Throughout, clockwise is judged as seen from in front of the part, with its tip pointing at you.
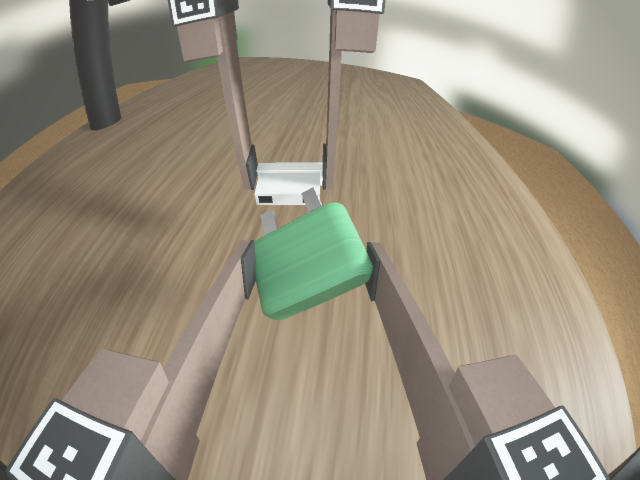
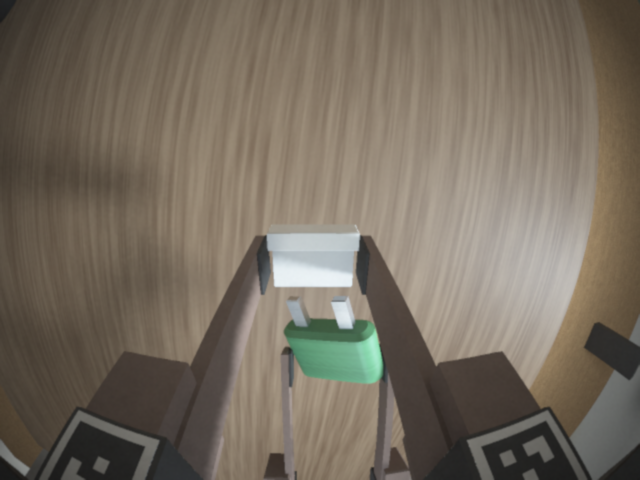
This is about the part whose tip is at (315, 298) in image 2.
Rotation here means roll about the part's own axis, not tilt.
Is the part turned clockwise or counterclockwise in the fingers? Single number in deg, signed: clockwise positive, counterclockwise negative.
24

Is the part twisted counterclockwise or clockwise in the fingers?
clockwise
